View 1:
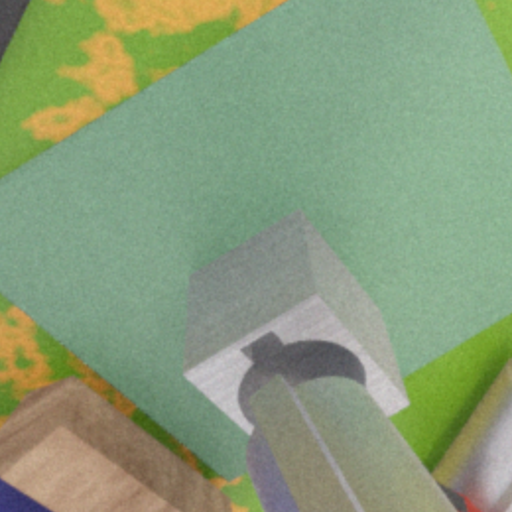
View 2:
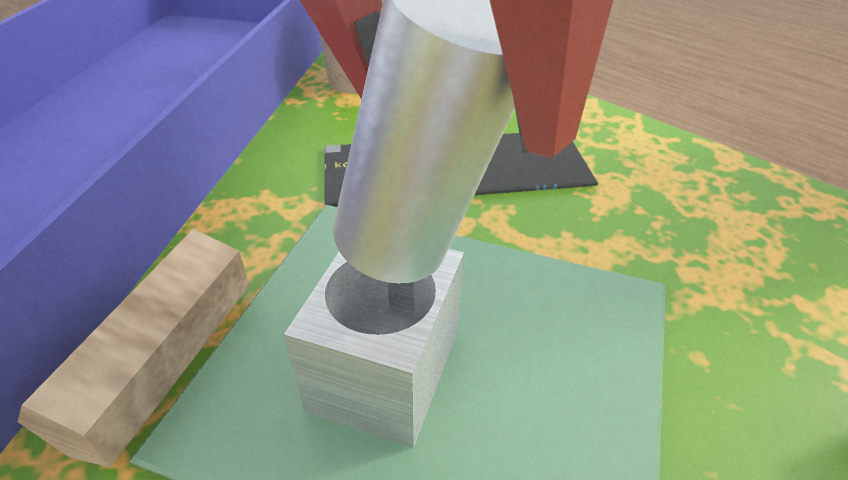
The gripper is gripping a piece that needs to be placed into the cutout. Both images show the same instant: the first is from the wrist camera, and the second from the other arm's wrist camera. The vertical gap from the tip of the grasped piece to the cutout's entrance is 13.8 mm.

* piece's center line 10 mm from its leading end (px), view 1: (338, 480)
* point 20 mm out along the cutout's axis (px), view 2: (375, 217)
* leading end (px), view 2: (390, 236)
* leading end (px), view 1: (314, 438)
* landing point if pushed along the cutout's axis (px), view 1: (305, 377)
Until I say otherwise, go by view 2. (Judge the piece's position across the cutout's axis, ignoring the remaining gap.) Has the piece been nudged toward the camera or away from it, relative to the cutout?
Away from it
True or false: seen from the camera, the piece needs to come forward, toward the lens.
True
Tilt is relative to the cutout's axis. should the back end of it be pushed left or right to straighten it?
left
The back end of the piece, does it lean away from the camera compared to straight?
No
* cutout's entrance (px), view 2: (380, 290)
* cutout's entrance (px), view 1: (303, 390)
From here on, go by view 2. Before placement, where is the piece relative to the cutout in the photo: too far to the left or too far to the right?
It's too far to the right.
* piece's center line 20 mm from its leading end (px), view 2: (417, 159)
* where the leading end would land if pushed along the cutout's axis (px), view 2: (393, 284)
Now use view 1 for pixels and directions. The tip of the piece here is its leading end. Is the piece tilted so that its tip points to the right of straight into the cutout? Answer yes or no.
no
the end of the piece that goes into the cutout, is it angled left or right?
left
